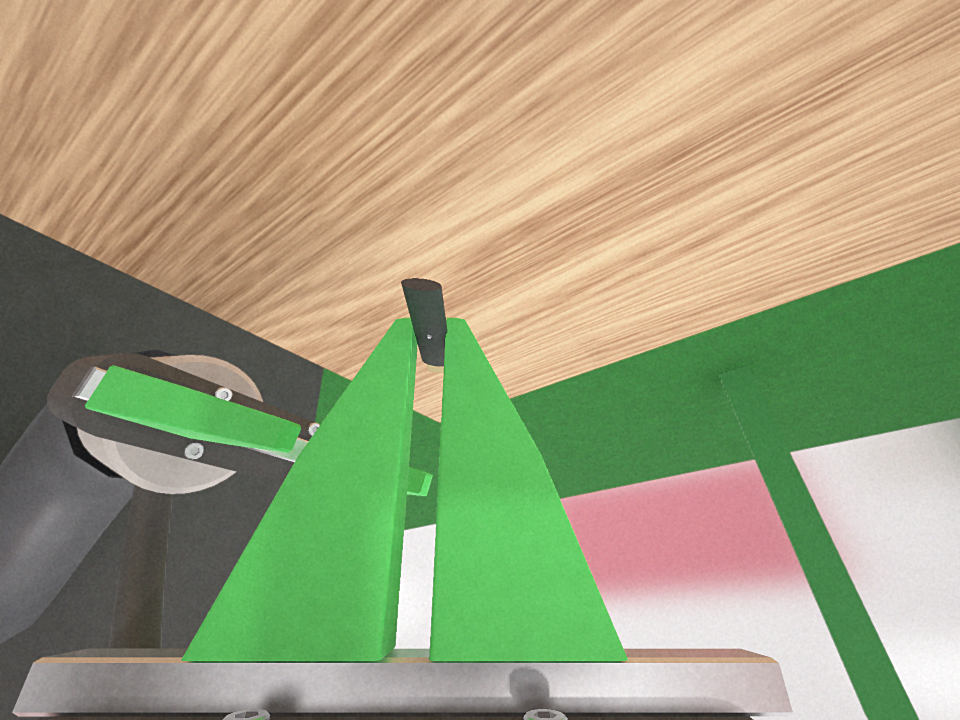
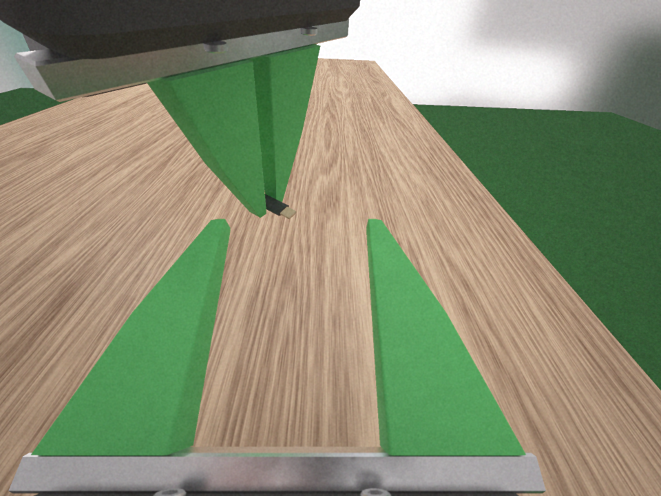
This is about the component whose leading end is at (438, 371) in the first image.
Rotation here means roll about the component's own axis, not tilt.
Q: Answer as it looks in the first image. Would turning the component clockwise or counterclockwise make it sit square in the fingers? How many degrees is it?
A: counterclockwise, 8°
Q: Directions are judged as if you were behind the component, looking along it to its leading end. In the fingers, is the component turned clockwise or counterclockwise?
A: clockwise
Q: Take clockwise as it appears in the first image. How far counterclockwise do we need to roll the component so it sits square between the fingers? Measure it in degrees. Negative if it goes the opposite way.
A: 8
